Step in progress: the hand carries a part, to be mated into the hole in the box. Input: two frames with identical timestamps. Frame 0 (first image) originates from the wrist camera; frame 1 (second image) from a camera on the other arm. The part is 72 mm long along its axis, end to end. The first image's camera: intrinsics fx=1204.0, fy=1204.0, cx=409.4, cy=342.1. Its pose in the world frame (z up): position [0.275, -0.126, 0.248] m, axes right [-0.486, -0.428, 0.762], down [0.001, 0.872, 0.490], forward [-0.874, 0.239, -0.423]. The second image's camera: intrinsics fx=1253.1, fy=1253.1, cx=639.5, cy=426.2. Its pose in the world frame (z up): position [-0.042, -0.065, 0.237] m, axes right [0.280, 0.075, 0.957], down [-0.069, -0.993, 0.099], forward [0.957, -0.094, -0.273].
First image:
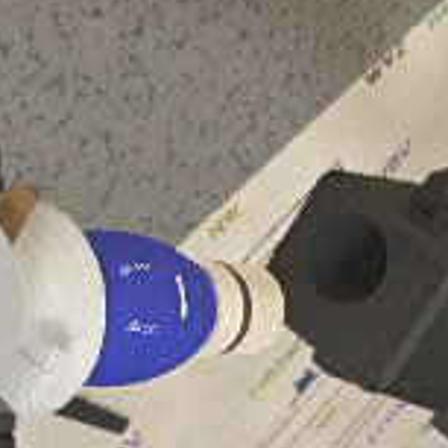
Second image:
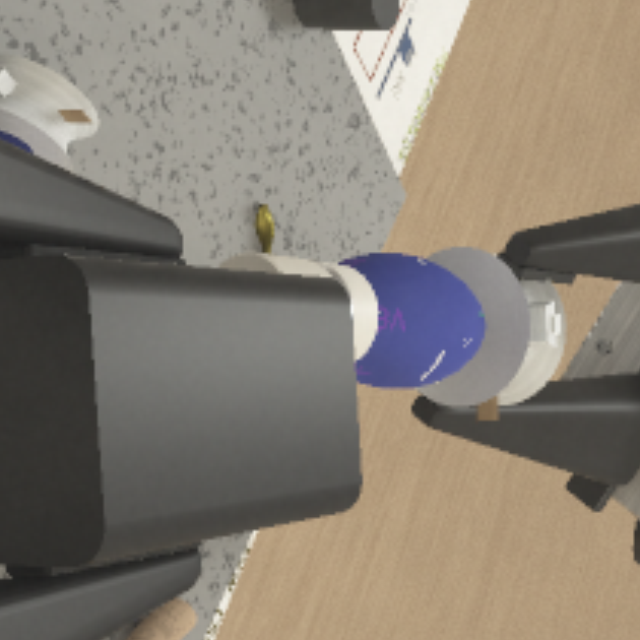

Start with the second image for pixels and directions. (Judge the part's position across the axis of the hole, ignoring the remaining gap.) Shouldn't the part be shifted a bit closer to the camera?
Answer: Yes

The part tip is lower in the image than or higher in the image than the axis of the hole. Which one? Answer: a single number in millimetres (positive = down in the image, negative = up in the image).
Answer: -15

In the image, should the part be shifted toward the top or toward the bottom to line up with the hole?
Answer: Toward the bottom

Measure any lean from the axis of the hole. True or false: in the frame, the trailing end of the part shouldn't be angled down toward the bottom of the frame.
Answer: True

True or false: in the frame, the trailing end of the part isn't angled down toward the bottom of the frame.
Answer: False
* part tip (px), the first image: [246, 308]
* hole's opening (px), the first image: [345, 257]
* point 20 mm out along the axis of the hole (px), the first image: [288, 256]
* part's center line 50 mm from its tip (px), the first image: [51, 308]
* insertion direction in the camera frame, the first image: [0.40, -0.05, 0.91]
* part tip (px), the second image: [245, 308]
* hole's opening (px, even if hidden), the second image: [243, 422]
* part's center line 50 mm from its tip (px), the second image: [437, 325]
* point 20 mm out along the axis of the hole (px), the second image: [336, 414]
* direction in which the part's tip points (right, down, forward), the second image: [-0.38, 0.03, -0.93]
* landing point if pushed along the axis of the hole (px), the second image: [195, 306]
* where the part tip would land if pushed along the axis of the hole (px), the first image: [274, 307]

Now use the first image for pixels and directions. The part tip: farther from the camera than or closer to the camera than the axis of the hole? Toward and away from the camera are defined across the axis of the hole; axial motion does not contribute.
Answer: farther
